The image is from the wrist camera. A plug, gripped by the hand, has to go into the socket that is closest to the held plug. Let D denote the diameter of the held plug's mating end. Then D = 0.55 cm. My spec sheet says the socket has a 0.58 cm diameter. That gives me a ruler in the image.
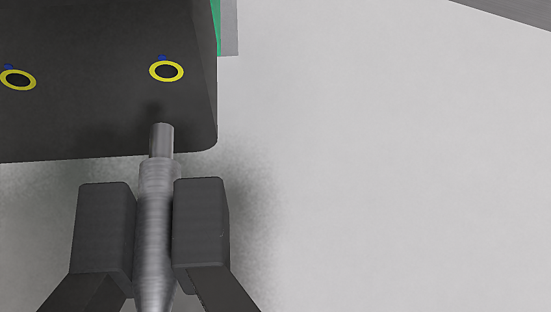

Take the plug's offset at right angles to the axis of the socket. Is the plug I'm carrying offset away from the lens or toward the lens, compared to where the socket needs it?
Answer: It's offset toward the lens.

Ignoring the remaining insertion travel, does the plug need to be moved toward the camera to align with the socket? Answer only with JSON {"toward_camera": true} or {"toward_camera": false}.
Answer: {"toward_camera": false}

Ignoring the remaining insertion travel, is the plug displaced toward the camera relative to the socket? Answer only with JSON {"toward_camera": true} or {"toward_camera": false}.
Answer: {"toward_camera": true}
